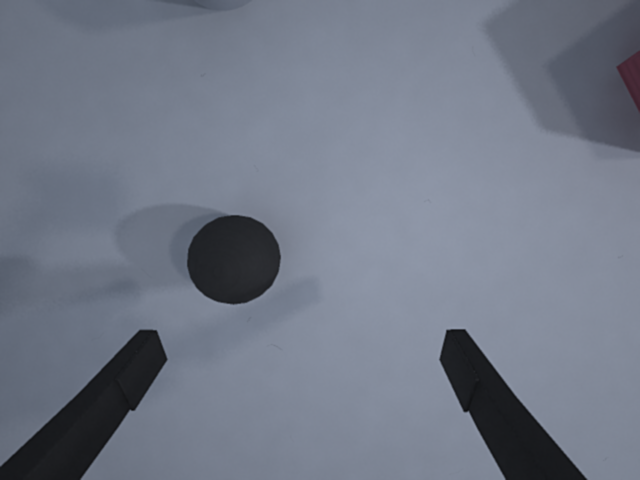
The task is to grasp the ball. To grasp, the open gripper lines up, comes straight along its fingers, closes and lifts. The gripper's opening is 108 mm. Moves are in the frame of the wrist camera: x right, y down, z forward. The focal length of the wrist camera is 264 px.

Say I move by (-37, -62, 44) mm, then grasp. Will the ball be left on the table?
Yes

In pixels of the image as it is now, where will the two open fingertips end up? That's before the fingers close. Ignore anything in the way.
(144, 202) and (338, 200)
